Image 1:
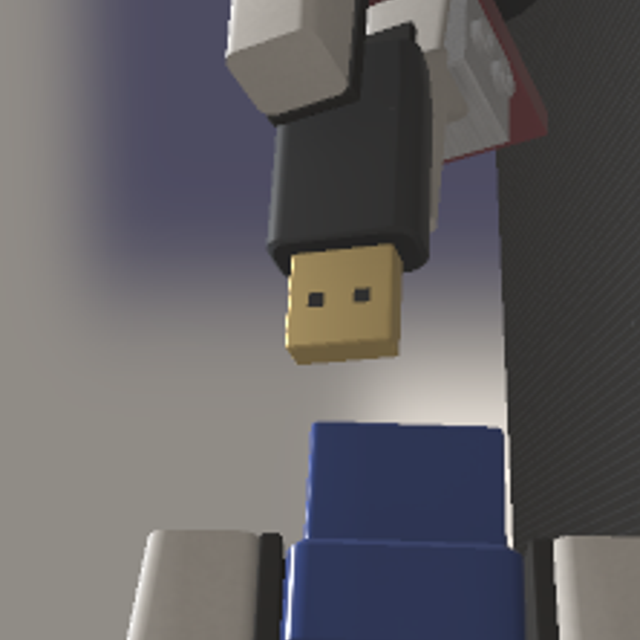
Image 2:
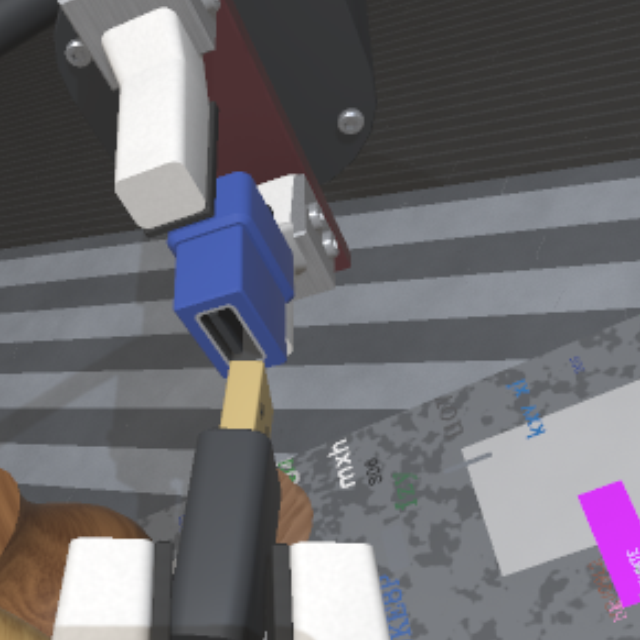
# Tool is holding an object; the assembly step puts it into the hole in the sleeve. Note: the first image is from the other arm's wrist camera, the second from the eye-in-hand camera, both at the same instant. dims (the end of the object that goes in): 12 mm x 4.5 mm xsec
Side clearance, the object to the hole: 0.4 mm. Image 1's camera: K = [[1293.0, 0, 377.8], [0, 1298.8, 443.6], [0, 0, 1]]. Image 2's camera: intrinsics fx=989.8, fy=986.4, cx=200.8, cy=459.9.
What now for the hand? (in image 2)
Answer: Swing the object's tail end 7° right and 4° towards the camera, pivoting on its tip. Turn it 16° counterclockwise, as seen from its tail end. Shift the object 3 mm left and 9 mm away from the camera. Then slide it straight in.
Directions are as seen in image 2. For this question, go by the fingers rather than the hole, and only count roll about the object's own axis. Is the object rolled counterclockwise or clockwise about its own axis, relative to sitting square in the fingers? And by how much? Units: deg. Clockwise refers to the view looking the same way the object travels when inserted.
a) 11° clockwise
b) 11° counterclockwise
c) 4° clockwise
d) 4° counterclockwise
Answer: b
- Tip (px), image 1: x=342, y=352
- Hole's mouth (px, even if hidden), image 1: x=405, y=451
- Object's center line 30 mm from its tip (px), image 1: x=355, y=127
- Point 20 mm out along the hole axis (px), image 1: x=408, y=290
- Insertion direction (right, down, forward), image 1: [-0.03, 0.86, -0.51]
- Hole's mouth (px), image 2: x=231, y=337
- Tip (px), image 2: x=252, y=385
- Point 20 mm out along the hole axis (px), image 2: x=230, y=447
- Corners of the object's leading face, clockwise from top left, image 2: x=229, y=359, x=264, y=359, x=274, y=410, x=242, y=409
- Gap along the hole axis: 16 mm
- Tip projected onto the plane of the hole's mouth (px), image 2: x=252, y=297
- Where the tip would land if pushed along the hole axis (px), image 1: x=336, y=480
